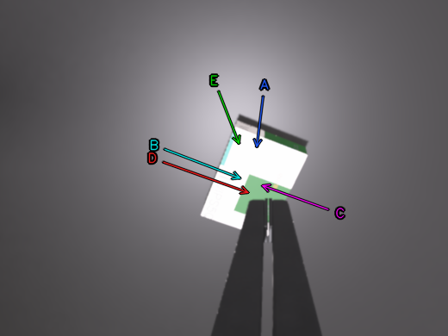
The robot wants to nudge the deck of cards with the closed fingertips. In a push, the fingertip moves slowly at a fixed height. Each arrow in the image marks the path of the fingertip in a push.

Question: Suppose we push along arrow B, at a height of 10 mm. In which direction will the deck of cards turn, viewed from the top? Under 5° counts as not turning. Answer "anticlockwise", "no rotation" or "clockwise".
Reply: no rotation
